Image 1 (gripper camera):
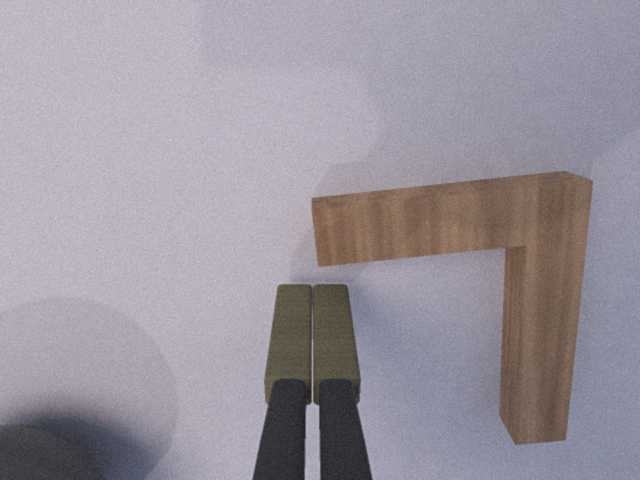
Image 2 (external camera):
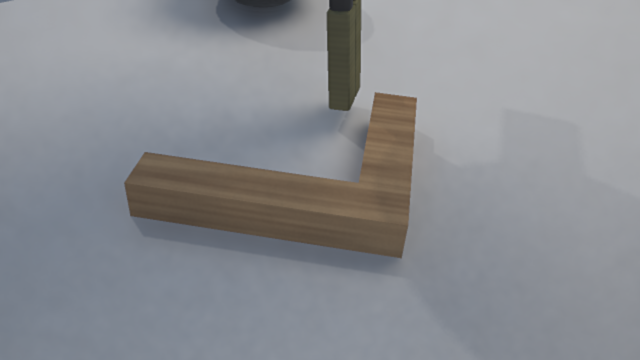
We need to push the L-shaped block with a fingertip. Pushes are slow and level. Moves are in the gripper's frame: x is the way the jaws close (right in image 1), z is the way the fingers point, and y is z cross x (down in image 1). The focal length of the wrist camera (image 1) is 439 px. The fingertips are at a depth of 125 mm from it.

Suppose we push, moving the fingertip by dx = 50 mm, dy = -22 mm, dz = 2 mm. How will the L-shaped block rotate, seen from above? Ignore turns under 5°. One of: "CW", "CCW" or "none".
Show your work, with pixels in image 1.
The push goes from (312, 295) to (496, 221).
In image 1, it goes mostly right.
The center of mass is at (491, 280).
The push's line passes above the center of mass.
Pushing right, above the center of mass, turns it clockwise.
Answer: CW
